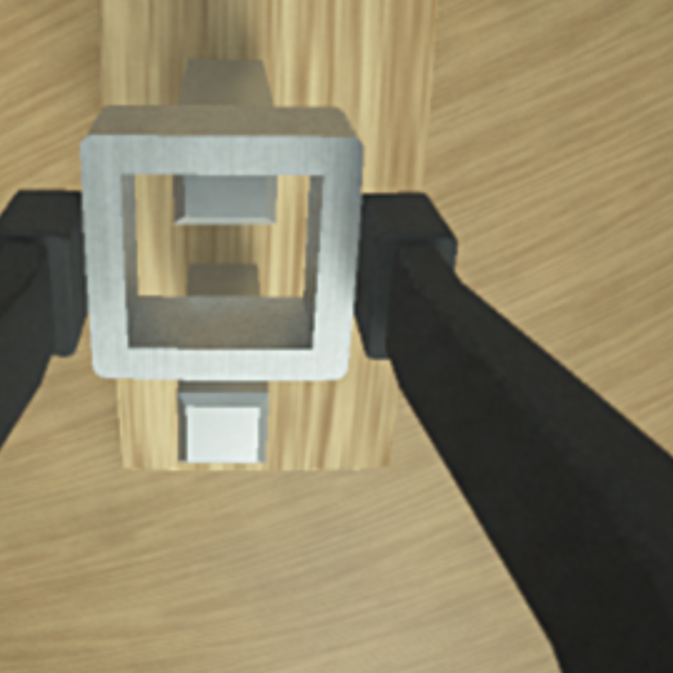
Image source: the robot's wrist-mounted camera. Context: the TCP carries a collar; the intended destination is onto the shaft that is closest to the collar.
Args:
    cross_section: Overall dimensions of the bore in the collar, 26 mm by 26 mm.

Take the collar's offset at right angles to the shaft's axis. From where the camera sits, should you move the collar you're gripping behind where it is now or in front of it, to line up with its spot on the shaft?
In front
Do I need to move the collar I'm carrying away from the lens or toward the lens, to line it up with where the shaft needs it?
I need to move it toward the lens.
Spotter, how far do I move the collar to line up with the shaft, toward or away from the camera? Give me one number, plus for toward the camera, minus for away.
+3.1 mm
